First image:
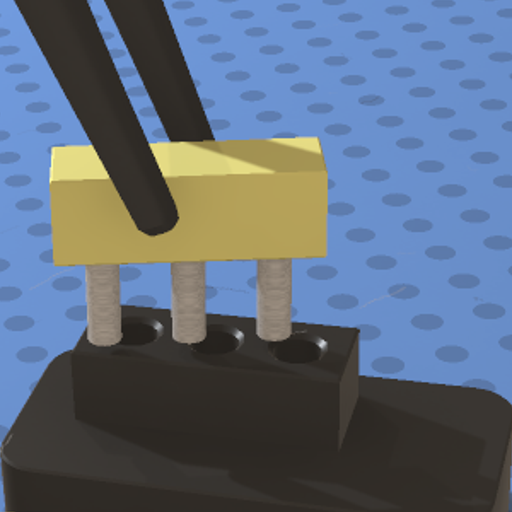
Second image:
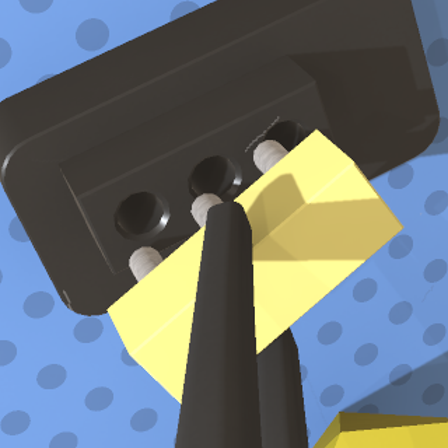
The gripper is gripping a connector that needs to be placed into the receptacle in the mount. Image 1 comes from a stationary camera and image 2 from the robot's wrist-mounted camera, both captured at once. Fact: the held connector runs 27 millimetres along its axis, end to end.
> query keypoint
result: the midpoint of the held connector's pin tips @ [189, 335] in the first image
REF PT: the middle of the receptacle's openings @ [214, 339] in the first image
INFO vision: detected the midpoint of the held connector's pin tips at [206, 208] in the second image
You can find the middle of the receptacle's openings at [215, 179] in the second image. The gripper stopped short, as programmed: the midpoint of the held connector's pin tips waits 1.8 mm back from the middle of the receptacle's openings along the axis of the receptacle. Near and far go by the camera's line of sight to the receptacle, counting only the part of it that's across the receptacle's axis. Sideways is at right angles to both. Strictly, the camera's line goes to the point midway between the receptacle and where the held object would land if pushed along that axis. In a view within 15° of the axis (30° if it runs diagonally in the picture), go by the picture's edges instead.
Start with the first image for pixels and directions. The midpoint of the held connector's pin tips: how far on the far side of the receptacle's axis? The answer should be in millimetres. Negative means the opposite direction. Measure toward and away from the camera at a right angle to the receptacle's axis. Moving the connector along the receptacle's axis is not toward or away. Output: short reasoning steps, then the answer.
The first image: leading end at [189, 335], receptacle at [214, 339]
The second image: leading end at [206, 208], receptacle at [215, 179]
Let g be the gap along the axis, d the offset away from the first image's camera, and s the offset to the right in the first image
s ≈ -3.6 mm
In the first image it looks 0.6 mm out along the axis: 0.86 g + 0.51 d = 0.6
In the second image it looks 2.5 mm out along the axis: 0.54 g - 0.84 d - 0.01 s = 2.5
Solving: g = 1.8 mm, d = -1.8 mm
Final answer: -1.8

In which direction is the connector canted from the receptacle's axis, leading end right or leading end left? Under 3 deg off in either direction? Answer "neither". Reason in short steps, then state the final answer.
Leading end at [189, 335]
20 mm back along its center line: [187, 206]
If it were straight, that would be at [184, 210]
The difference has a component of 2.3 px right
At about 7.31 px/mm, that's 2.3 / 7.31 = 0.3 mm
Its rear end leans asin(0.3 / 20) = 1° that way, so its leading end points left
Final answer: neither

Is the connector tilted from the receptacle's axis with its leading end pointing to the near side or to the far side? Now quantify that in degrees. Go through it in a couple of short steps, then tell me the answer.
Leading end at [189, 335]
20 mm back along its center line: [187, 206]
If it were straight, that would be at [184, 210]
The difference has a component of 4.6 px to the far side
At about 3.33 px/mm, that's 4.6 / 3.33 = 1.4 mm
Its rear end leans asin(1.4 / 20) = 4° that way, so its leading end points to the near side
Final answer: 4 deg to the near side

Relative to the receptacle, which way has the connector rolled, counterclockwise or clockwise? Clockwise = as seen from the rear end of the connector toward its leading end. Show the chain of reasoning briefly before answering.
Across its leading end, its midline runs from [89, 338] to [289, 333]
Matched to the receptacle, that would run from [94, 326] to [287, 345]
So it's rolled about 16° counterclockwise
Final answer: Counterclockwise

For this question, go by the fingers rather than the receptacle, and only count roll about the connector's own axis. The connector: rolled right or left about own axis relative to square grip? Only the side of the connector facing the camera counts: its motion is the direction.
Right
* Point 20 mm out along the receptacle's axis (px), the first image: [211, 215]
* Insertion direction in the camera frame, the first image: [0.08, 0.84, 0.53]
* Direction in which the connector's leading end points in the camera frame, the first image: [0.06, 0.88, 0.47]
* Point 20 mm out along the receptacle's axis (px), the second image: [265, 242]
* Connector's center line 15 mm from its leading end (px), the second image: [240, 250]
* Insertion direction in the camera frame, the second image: [-0.37, -0.43, 0.82]
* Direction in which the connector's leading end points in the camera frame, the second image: [-0.35, -0.38, 0.86]
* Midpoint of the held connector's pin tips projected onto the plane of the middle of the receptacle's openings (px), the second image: [202, 202]
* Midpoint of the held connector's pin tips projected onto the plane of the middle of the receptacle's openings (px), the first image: [189, 346]
